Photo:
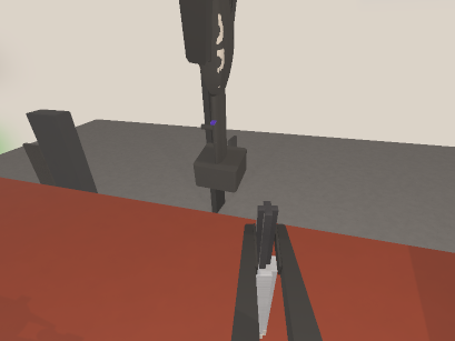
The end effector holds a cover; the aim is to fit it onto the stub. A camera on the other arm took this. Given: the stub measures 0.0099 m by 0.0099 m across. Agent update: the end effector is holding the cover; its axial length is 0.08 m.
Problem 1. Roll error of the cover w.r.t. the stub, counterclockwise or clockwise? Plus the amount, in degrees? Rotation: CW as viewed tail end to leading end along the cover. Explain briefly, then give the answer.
Across its leading end, its midline runs from (202, 173) to (241, 180)
Matched to the stub, that would run from (201, 177) to (242, 177)
So it's rolled about 16° clockwise
=> 16 degrees clockwise
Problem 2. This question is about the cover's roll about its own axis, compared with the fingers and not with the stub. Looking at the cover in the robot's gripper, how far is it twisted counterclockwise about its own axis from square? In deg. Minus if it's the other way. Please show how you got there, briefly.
Across its leading end, its midline runs from (202, 173) to (241, 180)
Square in the fingers, that would run from (202, 173) to (241, 180)
So it's rolled about 0°
=> 0
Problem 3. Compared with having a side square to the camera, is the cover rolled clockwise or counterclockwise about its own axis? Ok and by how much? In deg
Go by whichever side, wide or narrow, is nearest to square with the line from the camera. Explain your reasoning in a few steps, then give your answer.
Across its leading end, its midline runs from (202, 173) to (241, 180)
Square to the camera, that would run from (201, 177) to (242, 176)
So it's rolled about 19° clockwise
=> 19 degrees clockwise
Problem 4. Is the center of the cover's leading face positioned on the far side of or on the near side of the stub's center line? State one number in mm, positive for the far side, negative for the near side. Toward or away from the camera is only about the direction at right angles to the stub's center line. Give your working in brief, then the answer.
Leading end at (221, 177), stub at (268, 206)
Gap along the axis ≈ 0.7 mm
Pushed straight on, it lands at (221, 178)
Its miss has a component of 27.3 px to the far side
Scale that way ≈ 1.26 px/mm
Offset = 27.3 / 1.26 = 21.7 mm
=> 21.7
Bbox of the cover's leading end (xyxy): [194, 162, 246, 193]
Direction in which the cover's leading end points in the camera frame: [0.00, 0.68, 0.73]
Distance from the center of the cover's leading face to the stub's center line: 32.1 mm
